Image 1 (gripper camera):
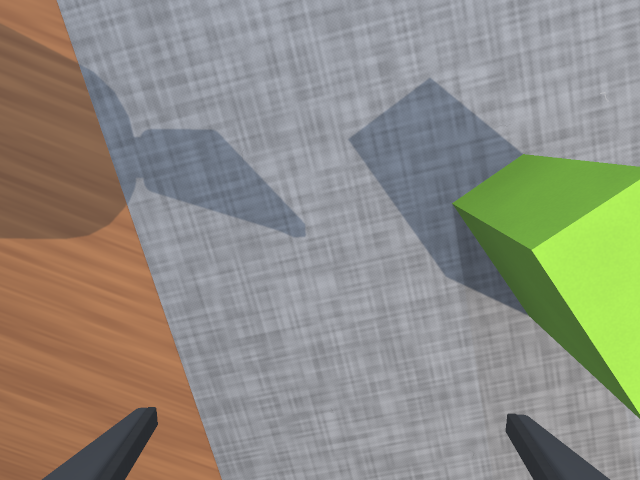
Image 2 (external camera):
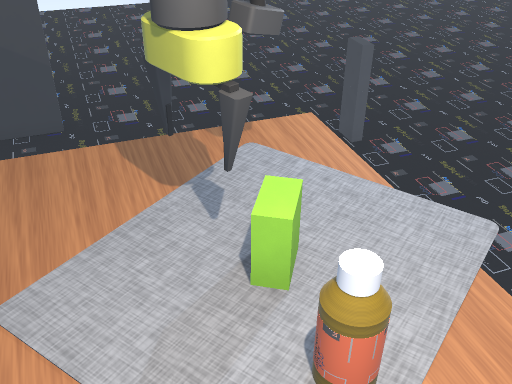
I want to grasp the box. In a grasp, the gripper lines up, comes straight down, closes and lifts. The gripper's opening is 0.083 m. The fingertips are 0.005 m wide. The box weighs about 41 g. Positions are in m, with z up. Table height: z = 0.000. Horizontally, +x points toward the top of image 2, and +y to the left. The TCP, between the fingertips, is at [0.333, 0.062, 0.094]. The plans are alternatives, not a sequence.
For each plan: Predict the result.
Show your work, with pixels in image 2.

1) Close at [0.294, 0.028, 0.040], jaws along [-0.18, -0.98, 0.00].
Open fingertips: [189, 220] and [279, 230]
Their height above the table: 0.040 m
Way in: a finger hits the box at [281, 195].
Answer: A finger hits the box on the way in.

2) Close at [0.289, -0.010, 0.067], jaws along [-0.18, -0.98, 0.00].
Open fingertips: [230, 199] and [325, 209]
Their height above the table: 0.067 m
Way in: clear.
The fingers overlap it by 0.010 m from their tips.
Width at the pads: 0.033 m
Once gripped, the pads press on it head-on.
Weight: about 41 g
Center of mass: [276, 231], 0.003 m horizontally from the middle of where it's gripped
The pads can hold that.
Answer: It's held firmly, and lifts cleanly.

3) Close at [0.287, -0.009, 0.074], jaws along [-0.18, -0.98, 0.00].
Open fingertips: [229, 193] and [325, 203]
Their height above the table: 0.074 m
Way in: clear.
The fingers overlap it by 0.003 m from their tips.
Width at the pads: 0.033 m
Once gripped, the pads press on it head-on.
Weight: about 41 g
Center of mass: [276, 231], 0.001 m horizontally from the middle of where it's gripped
The pads can hold that.
Answer: It's held firmly, and lifts cleanly.

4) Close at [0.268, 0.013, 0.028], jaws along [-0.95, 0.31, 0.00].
Open fingertips: [233, 285] and [264, 226]
Their height above the table: 0.028 m
Way in: a finger hits the box at [263, 182].
Answer: A finger hits the box on the way in.

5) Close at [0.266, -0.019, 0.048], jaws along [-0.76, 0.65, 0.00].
Open fingertips: [256, 261] and [316, 216]
Their height above the table: 0.048 m
Way in: clear.
The fingers overlap it by 0.028 m from their tips.
They meet a corner or a slope.
That's too steep for friction to hold.
Answer: It slips out as the fingers close.

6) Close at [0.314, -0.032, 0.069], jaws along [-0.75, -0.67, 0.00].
Open fingertips: [269, 168] and [335, 205]
Their height above the table: 0.069 m
Way in: clear.
The fingers overlap it by 0.007 m from their tips.
They meet a corner or a slope.
That's too steep for friction to hold.
Answer: It slips out as the fingers close.
